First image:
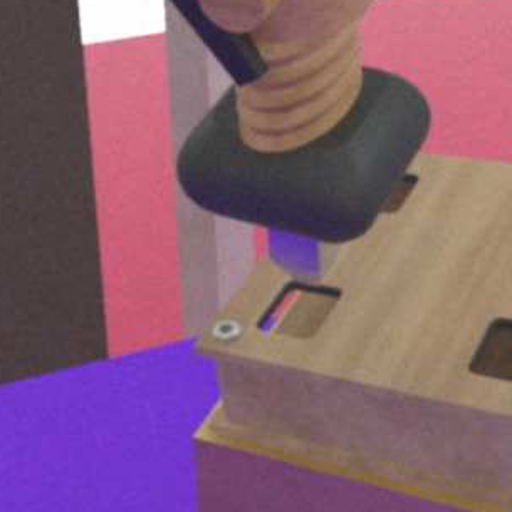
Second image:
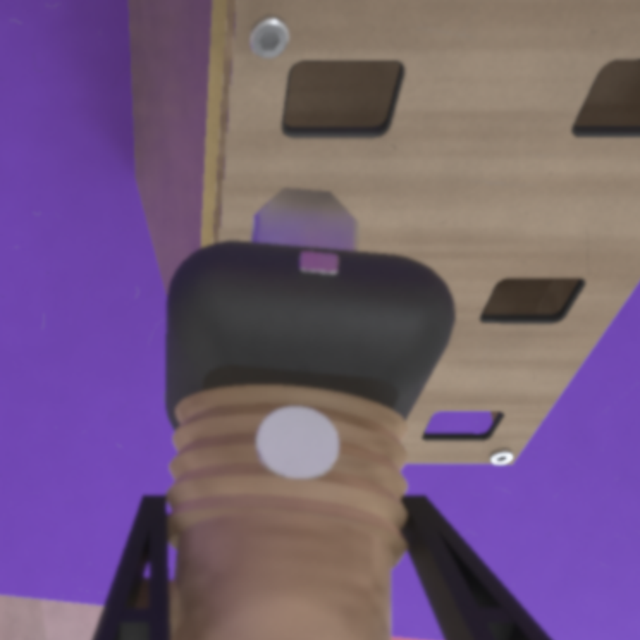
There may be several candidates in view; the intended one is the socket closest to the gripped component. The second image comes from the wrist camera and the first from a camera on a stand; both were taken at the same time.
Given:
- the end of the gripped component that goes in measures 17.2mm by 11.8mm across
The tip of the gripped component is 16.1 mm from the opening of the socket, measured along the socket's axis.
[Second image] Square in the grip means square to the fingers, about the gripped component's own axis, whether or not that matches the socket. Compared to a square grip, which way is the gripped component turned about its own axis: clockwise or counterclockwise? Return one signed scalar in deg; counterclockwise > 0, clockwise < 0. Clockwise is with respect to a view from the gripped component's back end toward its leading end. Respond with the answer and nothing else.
0

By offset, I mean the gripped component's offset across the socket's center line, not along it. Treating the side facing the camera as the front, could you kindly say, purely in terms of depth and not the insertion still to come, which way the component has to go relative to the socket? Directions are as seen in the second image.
Toward the front

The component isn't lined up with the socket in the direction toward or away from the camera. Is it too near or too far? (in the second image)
Too far

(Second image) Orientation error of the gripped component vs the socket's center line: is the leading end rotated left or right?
Right

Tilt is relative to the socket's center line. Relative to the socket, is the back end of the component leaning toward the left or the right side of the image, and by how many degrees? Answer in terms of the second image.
Toward the left side, 7 degrees

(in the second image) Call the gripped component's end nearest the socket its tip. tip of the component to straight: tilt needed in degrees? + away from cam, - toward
+4°

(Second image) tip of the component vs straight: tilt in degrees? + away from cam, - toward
-4°

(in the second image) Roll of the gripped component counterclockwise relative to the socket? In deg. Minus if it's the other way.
-1
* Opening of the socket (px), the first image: (299, 308)
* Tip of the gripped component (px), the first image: (313, 270)
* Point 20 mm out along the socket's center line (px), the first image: (289, 233)
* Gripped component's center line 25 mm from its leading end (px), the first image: (306, 175)
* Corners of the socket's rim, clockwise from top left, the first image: (289, 280), (342, 289), (310, 338), (255, 327)
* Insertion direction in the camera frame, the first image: [0.17, 0.86, 0.48]
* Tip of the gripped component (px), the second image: (304, 202)
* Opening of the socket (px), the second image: (341, 100)
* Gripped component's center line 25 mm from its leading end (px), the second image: (296, 322)
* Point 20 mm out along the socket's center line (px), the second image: (351, 179)
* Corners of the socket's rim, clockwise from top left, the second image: (292, 63), (404, 63), (385, 135), (282, 135)
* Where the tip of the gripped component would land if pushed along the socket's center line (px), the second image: (298, 141)
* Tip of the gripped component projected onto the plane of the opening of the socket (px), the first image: (320, 331)
